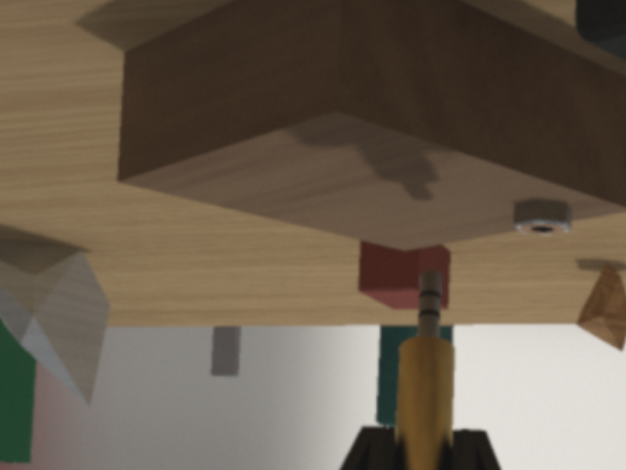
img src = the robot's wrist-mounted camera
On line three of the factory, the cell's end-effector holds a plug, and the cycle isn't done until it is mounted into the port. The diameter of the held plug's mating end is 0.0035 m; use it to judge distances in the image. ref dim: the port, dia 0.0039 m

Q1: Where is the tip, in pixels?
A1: [431, 273]
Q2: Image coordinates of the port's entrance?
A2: [542, 229]
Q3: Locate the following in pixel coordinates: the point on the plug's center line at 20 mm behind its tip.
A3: [426, 383]
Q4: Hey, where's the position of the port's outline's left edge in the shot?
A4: [530, 228]
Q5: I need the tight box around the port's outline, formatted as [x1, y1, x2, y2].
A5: [530, 226, 554, 231]
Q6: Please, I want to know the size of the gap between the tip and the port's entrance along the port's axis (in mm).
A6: 7
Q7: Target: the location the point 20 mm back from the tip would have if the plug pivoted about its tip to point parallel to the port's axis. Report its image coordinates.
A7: [425, 395]
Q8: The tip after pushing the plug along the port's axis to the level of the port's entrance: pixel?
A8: [432, 229]
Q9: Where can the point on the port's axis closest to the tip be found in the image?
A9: [540, 273]
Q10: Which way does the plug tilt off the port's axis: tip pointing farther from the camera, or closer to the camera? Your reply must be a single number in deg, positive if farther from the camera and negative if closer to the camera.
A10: 21
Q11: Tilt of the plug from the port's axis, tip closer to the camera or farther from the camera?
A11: Farther
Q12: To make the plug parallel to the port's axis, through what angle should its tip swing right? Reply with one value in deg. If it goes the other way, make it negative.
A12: 1
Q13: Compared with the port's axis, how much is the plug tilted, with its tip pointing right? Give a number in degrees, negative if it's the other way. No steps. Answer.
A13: -1
